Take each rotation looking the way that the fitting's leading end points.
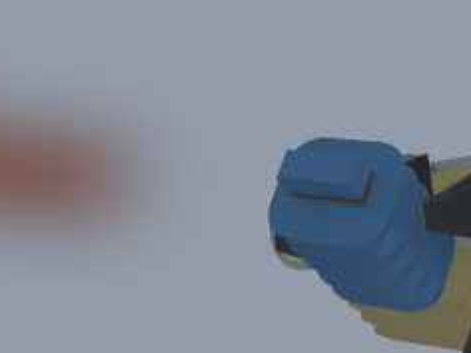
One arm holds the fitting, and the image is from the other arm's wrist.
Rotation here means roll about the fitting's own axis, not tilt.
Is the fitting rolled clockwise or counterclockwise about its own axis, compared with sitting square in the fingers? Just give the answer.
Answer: counterclockwise
